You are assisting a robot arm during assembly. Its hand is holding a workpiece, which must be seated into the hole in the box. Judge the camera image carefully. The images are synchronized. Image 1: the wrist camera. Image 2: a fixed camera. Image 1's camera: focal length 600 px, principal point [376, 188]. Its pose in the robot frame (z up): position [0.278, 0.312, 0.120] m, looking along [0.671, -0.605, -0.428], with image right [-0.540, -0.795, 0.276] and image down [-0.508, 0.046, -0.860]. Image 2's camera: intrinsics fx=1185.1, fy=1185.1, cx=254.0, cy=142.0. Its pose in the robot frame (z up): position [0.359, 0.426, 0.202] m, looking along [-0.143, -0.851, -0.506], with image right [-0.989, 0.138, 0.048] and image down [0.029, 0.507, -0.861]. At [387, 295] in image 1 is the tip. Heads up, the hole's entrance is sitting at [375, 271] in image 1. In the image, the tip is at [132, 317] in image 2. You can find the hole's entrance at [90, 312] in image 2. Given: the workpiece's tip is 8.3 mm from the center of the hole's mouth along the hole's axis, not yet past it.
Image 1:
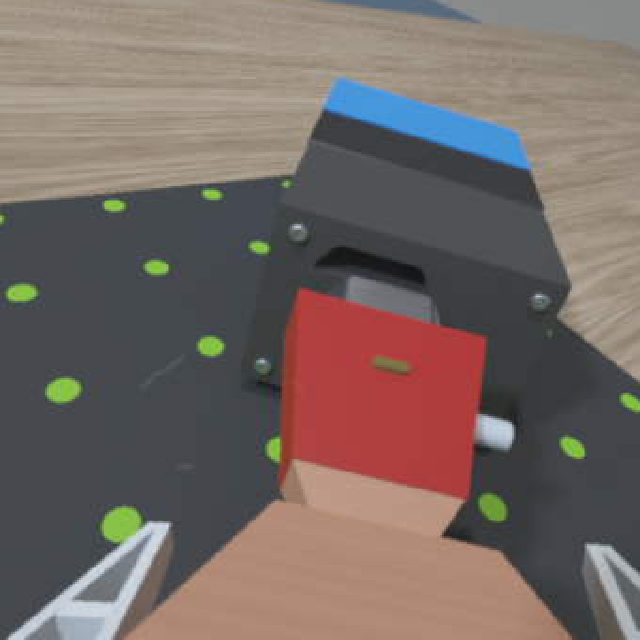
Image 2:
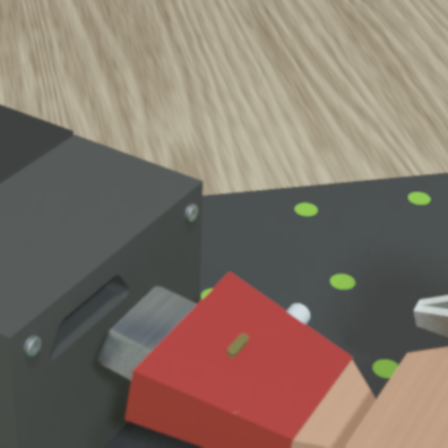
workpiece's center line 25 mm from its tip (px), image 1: [379, 394]
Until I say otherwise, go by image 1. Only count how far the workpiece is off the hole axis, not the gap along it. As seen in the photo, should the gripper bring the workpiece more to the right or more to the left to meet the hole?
It should bring it more to the left.
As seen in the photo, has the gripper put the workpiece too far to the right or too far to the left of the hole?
It has put it too far to the right.
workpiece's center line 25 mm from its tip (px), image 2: [237, 372]
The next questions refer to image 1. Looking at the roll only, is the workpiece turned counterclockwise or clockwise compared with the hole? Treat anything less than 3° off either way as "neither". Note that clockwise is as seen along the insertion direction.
neither
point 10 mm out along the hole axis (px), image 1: [372, 297]
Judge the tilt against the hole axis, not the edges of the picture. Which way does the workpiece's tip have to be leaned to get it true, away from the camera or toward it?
Away
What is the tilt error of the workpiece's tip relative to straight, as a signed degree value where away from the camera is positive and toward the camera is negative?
-7.6°
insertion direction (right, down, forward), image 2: [-0.86, -0.29, 0.42]
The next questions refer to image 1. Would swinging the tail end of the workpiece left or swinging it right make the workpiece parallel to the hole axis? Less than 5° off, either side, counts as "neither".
neither
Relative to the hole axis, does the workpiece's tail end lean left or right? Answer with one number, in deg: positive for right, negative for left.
0.9
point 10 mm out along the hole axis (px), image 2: [130, 329]
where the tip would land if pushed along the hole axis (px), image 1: [389, 273]
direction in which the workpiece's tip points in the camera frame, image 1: [0.07, -0.54, 0.84]
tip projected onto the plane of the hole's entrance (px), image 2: [99, 303]
